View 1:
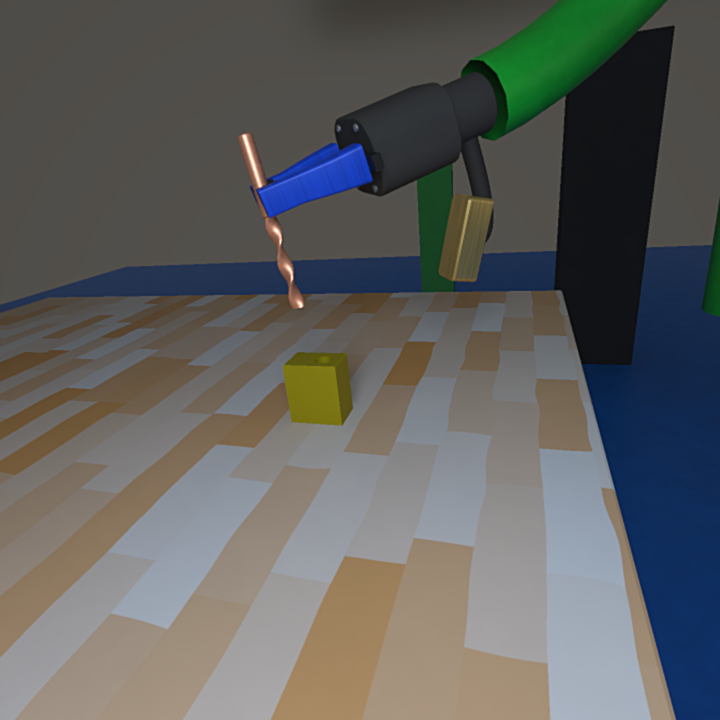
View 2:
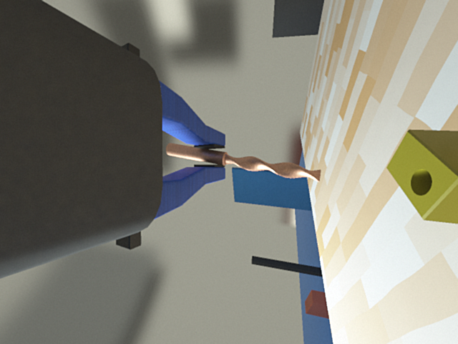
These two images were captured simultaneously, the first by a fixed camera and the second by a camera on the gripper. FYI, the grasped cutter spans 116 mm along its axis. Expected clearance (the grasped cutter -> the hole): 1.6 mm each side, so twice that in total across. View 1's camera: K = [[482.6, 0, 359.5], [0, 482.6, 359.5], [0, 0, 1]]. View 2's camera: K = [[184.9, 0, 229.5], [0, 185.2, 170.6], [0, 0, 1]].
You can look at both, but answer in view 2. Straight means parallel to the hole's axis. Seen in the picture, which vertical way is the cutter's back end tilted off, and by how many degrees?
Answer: Up, 6°
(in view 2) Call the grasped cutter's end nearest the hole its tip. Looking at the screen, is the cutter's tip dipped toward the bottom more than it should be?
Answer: Yes
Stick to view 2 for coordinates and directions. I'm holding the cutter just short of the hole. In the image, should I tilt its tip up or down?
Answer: Up
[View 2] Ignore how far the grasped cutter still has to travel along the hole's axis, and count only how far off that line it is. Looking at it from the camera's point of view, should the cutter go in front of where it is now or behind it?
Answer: front
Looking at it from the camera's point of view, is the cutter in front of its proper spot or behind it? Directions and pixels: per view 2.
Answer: behind
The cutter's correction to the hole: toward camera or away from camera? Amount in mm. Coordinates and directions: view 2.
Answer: Toward camera, 13.5 mm.
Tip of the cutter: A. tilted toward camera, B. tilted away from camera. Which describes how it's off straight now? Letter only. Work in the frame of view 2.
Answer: A
